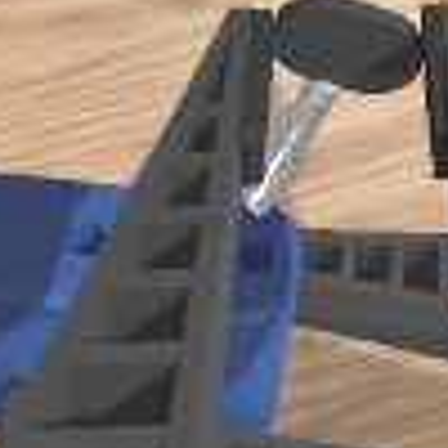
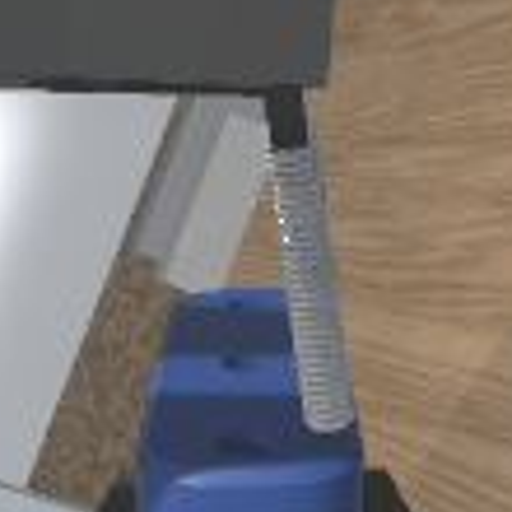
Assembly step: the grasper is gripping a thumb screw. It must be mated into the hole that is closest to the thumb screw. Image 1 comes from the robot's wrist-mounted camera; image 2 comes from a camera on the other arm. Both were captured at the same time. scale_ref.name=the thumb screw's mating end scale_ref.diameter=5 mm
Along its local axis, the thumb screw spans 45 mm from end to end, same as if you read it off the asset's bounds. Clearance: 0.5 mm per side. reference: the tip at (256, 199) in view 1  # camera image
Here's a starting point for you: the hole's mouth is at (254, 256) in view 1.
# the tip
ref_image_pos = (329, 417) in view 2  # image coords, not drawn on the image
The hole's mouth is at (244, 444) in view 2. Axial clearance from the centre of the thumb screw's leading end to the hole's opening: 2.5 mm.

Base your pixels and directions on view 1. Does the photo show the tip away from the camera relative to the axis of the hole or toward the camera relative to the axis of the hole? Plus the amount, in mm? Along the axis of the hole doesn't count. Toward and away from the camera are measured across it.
Away, 8 mm
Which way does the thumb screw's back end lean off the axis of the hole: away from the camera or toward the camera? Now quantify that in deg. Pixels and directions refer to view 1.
Toward, 7.8°
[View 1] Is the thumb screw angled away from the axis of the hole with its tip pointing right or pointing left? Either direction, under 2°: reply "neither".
Left
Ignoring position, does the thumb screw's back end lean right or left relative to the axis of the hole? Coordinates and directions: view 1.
Right
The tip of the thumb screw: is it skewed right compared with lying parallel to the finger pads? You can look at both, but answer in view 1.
No
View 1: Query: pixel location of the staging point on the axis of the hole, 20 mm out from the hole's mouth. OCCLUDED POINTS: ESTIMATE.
(267, 158)
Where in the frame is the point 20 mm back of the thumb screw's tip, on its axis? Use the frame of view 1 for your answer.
(301, 123)
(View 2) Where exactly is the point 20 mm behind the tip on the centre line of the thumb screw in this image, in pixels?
(304, 239)
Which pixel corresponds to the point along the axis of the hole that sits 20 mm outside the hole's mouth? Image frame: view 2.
(240, 247)
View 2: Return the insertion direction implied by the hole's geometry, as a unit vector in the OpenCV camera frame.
[0.01, 0.95, 0.30]
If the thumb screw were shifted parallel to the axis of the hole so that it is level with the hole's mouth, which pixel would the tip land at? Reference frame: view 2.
(329, 440)
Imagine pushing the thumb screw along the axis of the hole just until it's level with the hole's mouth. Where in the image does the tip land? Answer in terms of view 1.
(255, 211)
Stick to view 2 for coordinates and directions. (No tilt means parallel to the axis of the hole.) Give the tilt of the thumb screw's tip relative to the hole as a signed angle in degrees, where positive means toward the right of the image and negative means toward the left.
+7.2°
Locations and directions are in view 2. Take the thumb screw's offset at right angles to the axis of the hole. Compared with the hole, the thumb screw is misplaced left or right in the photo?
Right
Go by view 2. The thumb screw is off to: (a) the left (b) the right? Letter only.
b
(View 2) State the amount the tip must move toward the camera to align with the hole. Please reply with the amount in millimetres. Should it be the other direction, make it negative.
1
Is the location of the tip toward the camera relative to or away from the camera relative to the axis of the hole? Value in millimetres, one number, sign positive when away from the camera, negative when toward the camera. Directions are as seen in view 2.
1
